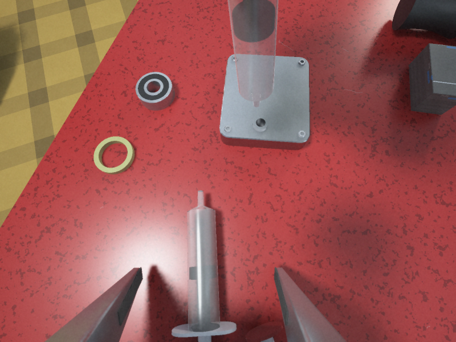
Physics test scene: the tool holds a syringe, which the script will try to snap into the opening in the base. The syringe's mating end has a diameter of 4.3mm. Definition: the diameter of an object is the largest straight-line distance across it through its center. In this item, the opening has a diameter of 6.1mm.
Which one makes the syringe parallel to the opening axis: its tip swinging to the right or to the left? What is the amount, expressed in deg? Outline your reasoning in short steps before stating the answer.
Tip at (256,104)
50 mm back along its center line: (253,7)
If it were straight, that would be at (269,18)
The difference has a component of 18.0 px to the left
At about 3.01 px/mm, that's 18.0 / 3.01 = 6.0 mm
Its tail end leans asin(6.0 / 50) = 7° that way, so its tip points to the right
So: Left, 7 degrees
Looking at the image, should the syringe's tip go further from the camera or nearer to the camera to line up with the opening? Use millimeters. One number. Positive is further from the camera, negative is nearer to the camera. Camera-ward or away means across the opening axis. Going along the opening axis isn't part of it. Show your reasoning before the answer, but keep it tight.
Tip at (256,104), opening at (260,122)
Gap along the axis ≈ 28.6 mm
Pushed straight in, it lands at (252,130)
Its miss has a component of 8.7 px nearer to the camera
Scale that way ≈ 1.42 px/mm
Offset = 8.7 / 1.42 = 6.1 mm
So: 6.1
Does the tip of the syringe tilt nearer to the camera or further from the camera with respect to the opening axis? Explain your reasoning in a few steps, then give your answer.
If it were straight, the syringe would be seen about 33° from end-on
It's seen about 39° from end-on
Its tail end leans 39 - 33 = 6° further from the camera, so its tip points nearer to the camera
So: Nearer
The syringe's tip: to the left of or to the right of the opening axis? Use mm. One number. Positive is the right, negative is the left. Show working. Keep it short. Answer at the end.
Tip at (256,104), opening at (260,122)
Gap along the axis ≈ 28.6 mm
Pushed straight in, it lands at (252,130)
Its miss has a component of 6.6 px to the left
Scale that way ≈ 1.6 px/mm
Offset = 6.6 / 1.6 = 4.1 mm
So: -4.1
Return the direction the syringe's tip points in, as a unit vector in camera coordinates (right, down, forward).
[0.13, 0.41, 0.90]
